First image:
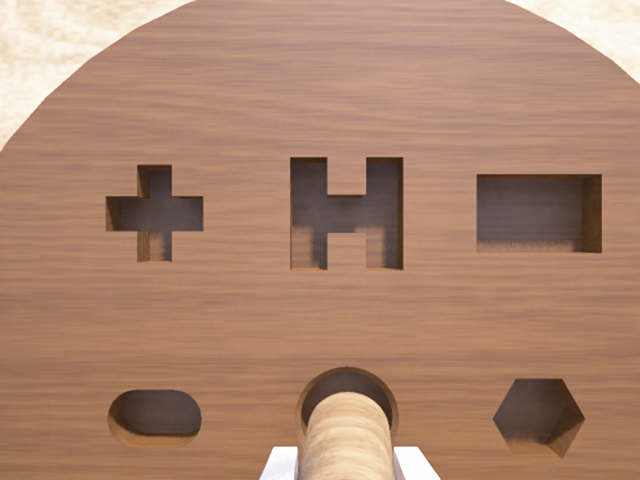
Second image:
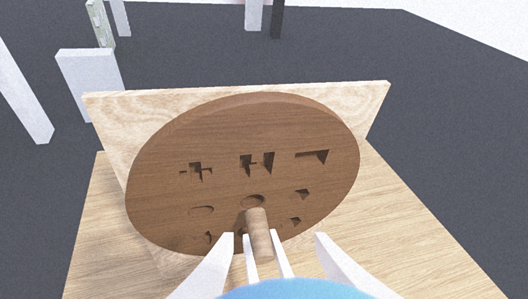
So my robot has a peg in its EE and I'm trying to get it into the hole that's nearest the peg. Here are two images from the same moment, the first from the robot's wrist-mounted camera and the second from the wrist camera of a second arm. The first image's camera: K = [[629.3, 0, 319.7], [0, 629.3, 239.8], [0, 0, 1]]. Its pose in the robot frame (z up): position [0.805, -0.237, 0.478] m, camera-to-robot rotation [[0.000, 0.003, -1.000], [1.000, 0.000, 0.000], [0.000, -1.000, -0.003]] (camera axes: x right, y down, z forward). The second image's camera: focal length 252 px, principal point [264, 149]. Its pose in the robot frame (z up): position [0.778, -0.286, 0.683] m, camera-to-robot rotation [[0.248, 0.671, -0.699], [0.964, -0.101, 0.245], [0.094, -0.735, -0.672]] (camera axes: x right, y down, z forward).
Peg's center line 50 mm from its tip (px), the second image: [262, 253]
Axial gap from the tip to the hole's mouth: 14.4 mm
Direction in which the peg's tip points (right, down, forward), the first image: [0.06, -0.09, 0.99]
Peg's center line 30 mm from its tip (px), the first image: [346, 477]
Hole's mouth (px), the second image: [252, 203]
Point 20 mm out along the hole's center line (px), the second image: [256, 216]
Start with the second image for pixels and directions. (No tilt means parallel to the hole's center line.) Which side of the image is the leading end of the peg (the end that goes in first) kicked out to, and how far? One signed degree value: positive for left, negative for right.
-4°
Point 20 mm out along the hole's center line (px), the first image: [349, 438]
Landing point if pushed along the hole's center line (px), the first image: [346, 418]
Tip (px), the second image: [254, 212]
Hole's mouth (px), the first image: [346, 419]
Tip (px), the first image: [348, 431]
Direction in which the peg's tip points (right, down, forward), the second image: [-0.18, -0.74, 0.65]
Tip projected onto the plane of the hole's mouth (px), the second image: [252, 202]
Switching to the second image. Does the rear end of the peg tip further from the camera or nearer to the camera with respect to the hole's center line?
Further
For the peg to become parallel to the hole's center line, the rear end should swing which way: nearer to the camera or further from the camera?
Nearer
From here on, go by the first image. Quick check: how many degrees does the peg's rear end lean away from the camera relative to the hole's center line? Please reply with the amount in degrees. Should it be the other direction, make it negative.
4
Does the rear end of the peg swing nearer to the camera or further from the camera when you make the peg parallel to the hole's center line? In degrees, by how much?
Nearer, 4°
